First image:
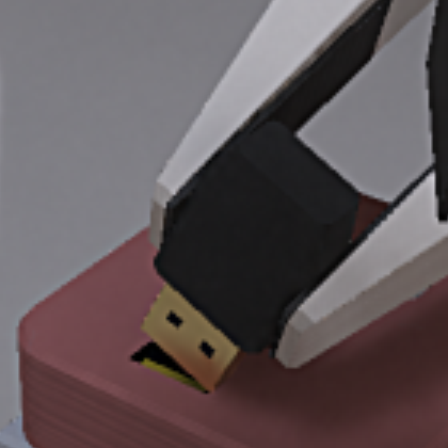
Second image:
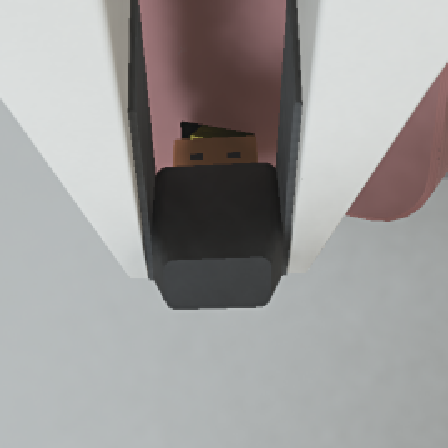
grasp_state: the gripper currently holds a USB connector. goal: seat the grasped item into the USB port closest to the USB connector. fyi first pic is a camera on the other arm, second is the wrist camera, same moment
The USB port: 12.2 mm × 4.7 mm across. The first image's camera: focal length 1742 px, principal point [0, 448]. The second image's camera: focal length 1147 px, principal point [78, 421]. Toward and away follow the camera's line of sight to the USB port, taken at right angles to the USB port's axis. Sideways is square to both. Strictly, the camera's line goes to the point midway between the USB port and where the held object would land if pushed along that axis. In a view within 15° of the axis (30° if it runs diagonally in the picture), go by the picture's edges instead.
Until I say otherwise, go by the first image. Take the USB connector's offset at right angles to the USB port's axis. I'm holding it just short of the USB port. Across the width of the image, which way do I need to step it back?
To the left.

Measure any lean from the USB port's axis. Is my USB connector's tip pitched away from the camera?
Yes.

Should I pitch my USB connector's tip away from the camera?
No.

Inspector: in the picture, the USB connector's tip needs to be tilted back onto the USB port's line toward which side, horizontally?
Right
